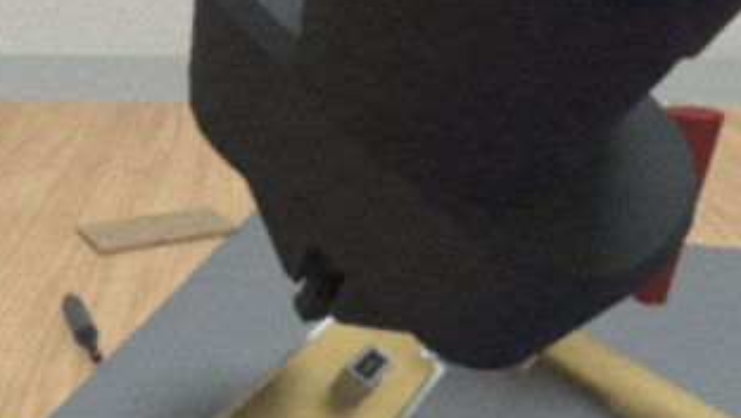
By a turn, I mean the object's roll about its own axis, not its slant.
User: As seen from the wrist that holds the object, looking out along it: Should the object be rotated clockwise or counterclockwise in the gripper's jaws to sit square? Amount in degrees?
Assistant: Counterclockwise, 28 degrees
